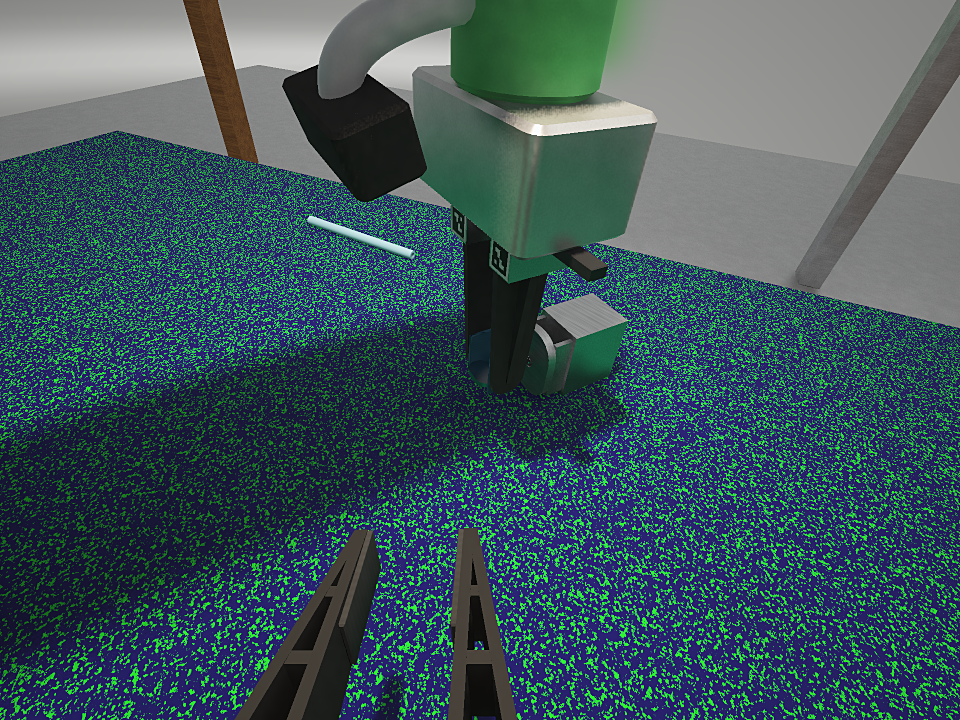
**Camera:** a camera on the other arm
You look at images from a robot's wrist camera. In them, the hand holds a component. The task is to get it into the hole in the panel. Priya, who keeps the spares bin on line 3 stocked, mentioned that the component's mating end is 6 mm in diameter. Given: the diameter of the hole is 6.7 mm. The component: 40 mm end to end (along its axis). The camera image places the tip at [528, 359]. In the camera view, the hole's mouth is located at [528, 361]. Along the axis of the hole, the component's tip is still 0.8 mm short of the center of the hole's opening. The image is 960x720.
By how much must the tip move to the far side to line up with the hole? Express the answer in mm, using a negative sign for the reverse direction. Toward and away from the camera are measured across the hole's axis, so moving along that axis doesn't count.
2
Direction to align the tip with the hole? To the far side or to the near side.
Far side
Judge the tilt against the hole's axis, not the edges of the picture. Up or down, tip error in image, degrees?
Down 2°
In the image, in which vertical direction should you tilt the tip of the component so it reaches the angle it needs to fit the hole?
Up
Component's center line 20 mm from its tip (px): [501, 367]
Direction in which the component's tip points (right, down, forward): [0.88, -0.27, 0.39]
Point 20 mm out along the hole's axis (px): [502, 371]
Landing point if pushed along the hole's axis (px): [529, 358]
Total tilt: 2°
